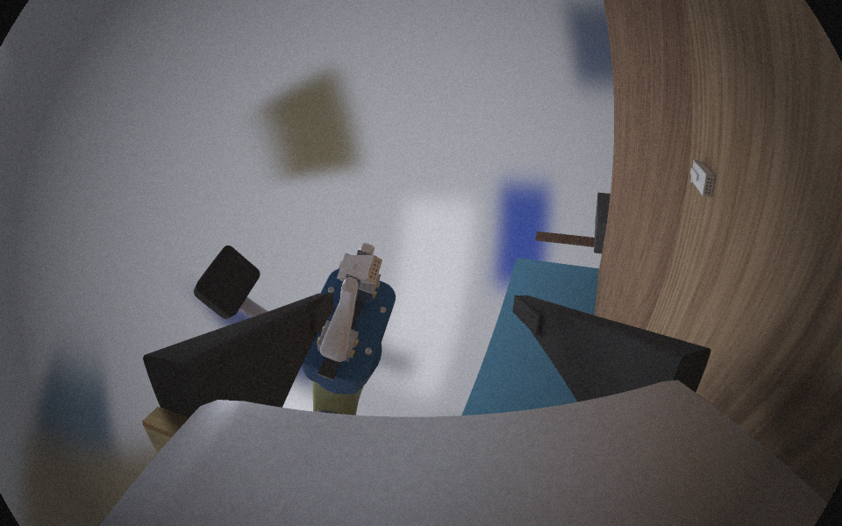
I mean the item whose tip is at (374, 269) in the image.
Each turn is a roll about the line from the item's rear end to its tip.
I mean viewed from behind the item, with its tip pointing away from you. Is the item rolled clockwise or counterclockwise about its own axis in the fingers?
clockwise
